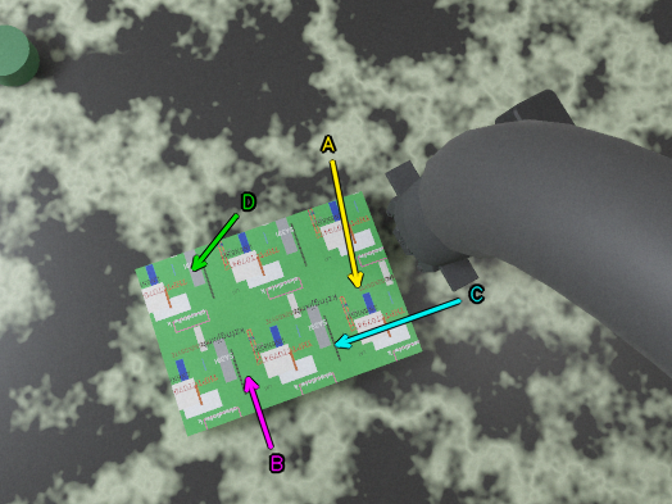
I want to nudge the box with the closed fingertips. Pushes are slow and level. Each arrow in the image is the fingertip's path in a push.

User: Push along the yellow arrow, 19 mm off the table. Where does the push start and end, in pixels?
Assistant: From (332, 161) to (357, 284)

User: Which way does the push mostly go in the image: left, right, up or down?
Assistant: down

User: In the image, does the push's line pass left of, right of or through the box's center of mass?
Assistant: Right of it

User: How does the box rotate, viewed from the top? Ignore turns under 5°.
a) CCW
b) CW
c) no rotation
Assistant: b
